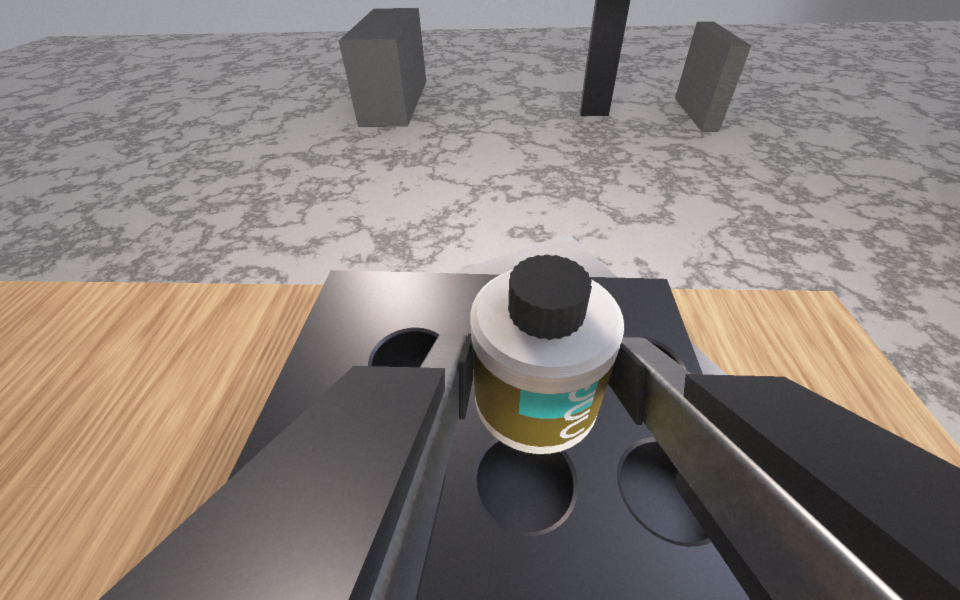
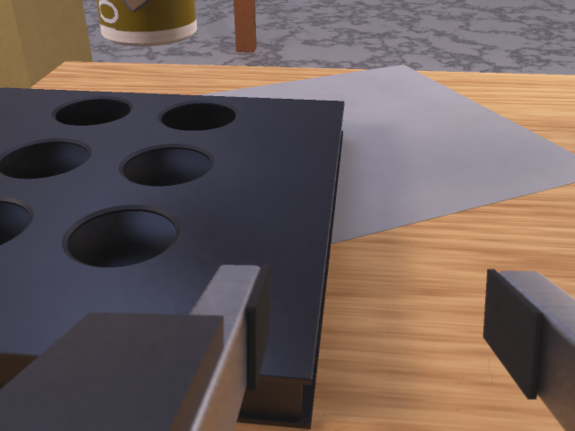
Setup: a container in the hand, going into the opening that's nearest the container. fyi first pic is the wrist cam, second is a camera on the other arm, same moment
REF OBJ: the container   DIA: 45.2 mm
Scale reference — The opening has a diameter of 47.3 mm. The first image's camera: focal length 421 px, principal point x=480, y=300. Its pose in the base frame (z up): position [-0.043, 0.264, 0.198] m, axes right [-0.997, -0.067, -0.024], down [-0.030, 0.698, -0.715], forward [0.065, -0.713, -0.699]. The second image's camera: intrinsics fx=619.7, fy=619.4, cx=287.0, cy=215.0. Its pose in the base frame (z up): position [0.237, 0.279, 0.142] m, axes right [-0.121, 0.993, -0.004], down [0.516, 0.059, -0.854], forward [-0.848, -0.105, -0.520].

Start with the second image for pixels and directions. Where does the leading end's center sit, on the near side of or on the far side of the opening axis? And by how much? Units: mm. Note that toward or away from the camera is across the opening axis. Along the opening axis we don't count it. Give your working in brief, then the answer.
The second image: leading end at x=150, y=34, opening at x=167, y=163
The first image: leading end at x=535, y=398, opening at x=524, y=478
Let g be the gap along the axis, d the offset away from the second image's camera, and s the offset to the right in the second image
s ≈ -0.7 mm
In the second image it looks 62.8 mm out along the axis: 0.9 g + 0.44 d = 62.8
In the first image it looks 0.3 mm across the axis (right is positive): 0.89 d + 0.45 s = 0.3
Solving: g = 69.4 mm, d = 0.7 mm
Final answer: far side, 0.7 mm
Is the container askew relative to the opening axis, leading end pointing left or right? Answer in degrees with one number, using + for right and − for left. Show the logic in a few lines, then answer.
Leading end at x=150, y=34
10 mm back along its center line: x=147, y=13
If it were straight, that would be at x=147, y=13
The difference has a component of 0.1 px right
At about 2.14 px/mm, that's 0.1 / 2.14 = 0.0 mm
Its upper end leans asin(0.0 / 10) = 0° that way
Final answer: 0
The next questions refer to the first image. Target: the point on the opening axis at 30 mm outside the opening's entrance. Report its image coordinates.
x=528, y=449
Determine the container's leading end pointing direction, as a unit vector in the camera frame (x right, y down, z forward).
[0.02, 0.71, 0.70]
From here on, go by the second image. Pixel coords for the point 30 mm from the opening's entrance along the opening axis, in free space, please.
x=160, y=111
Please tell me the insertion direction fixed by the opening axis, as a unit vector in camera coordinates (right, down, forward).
[0.00, 0.85, 0.52]
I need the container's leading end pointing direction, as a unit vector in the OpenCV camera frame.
[0.00, 0.85, 0.52]
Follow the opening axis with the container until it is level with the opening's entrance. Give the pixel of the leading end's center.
x=165, y=163
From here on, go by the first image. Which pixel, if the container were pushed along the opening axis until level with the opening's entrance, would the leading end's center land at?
x=525, y=476
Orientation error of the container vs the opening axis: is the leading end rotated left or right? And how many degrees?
0°
